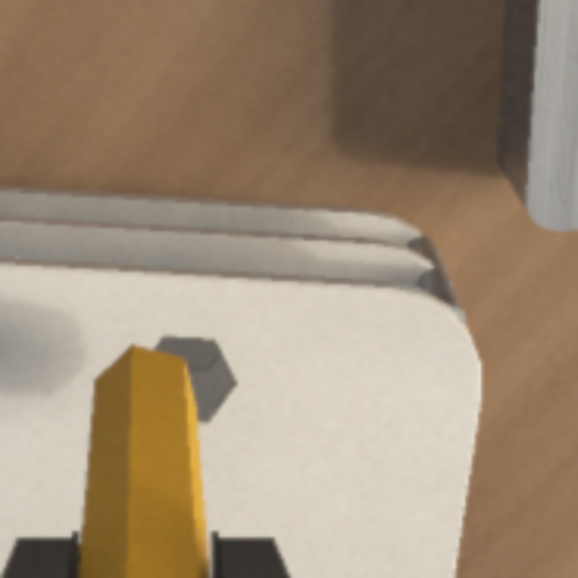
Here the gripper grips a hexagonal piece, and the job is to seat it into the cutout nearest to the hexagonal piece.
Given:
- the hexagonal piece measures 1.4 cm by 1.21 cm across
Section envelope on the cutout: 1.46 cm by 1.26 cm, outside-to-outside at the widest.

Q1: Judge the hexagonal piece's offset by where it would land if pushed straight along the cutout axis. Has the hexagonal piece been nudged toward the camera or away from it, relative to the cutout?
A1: Toward it
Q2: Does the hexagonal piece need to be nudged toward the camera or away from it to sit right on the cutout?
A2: Away from it
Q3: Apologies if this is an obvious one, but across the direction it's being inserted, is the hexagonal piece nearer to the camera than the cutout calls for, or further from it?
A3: nearer
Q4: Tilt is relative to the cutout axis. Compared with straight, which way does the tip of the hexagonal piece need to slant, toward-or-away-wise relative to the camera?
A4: Toward the camera
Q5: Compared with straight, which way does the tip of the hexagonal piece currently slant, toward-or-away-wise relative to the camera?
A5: Away from the camera
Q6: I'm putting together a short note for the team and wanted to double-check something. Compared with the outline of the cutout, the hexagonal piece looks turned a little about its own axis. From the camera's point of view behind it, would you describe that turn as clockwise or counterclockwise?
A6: Clockwise
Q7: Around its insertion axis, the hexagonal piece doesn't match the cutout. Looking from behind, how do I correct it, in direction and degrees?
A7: Counter-clockwise by 13°
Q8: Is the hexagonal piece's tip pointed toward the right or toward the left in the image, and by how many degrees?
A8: Toward the left, 2°
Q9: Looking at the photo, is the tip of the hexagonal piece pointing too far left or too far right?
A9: It's pointing too far left.
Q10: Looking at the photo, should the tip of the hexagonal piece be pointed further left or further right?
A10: It should be pointed further right.
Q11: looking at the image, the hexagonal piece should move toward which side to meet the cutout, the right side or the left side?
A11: the right side
